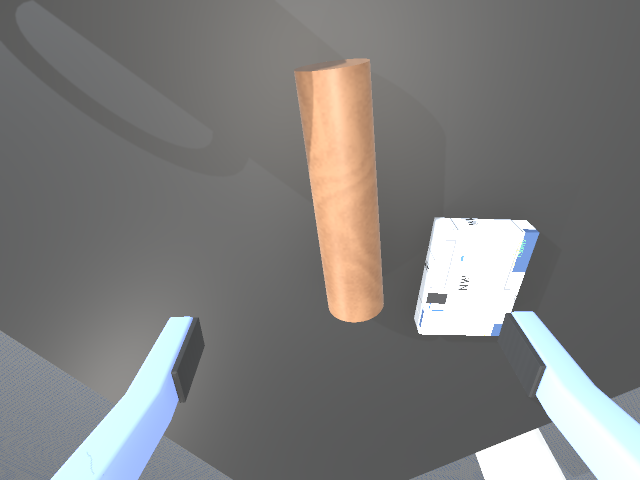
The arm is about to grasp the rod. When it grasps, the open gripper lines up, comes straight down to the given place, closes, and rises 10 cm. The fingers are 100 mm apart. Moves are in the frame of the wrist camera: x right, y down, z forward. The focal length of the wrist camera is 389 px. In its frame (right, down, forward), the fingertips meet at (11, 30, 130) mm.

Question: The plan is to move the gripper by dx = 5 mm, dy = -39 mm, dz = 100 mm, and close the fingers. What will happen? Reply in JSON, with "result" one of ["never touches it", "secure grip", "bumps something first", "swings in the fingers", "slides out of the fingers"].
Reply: {"result": "secure grip"}

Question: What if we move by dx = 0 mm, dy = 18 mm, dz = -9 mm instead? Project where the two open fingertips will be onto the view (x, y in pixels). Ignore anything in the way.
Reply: (193, 396) and (513, 391)

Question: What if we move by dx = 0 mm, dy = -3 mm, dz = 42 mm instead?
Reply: (231, 302) and (456, 298)
